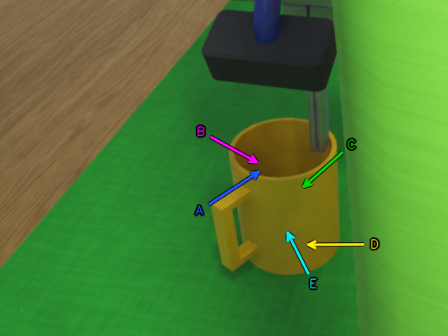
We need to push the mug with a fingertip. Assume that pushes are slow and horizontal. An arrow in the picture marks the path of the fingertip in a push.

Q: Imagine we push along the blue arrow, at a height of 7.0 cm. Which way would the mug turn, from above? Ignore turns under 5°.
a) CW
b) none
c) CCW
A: a
